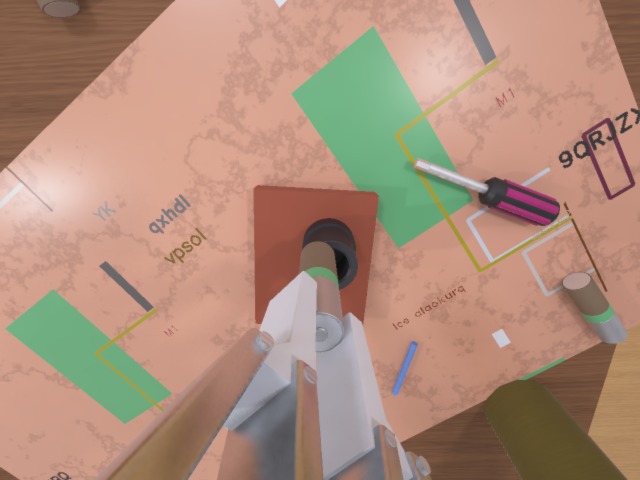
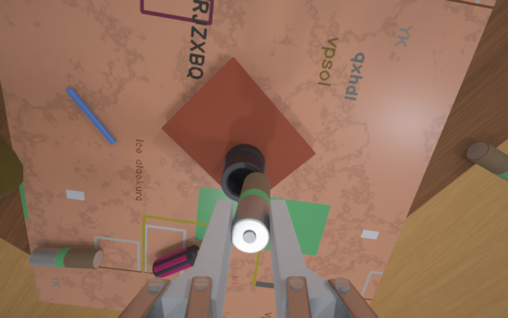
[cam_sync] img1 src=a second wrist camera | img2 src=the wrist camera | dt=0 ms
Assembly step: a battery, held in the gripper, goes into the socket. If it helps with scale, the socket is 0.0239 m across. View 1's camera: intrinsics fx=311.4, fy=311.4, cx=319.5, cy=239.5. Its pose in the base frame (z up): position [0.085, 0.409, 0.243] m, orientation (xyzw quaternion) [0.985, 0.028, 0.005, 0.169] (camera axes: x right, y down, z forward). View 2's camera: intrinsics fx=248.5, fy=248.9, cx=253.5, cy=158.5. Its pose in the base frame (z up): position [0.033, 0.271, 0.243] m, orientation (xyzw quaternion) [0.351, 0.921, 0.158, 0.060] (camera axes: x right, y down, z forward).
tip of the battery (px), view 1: (317, 256)
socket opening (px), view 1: (330, 267)
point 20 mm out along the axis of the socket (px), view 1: (331, 281)
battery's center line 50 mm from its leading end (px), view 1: (318, 304)
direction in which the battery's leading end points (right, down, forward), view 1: [-0.02, -0.41, 0.91]
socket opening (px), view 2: (242, 183)
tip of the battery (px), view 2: (257, 184)
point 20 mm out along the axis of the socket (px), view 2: (241, 194)
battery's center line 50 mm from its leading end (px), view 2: (252, 216)
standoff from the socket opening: 2 mm
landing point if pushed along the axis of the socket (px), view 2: (257, 183)
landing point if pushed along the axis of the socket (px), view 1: (317, 255)

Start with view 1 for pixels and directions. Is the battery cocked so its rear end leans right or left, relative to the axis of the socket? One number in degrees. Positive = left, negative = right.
-1

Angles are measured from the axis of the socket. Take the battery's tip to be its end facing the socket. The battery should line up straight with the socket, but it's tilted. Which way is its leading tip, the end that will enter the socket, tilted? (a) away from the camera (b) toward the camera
b

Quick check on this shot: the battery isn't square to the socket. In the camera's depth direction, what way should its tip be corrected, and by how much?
Away from the camera, 5°

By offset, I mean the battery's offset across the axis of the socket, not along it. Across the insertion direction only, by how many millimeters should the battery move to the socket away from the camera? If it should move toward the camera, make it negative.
+8 mm

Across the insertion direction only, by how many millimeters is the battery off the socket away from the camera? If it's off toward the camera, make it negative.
-8 mm
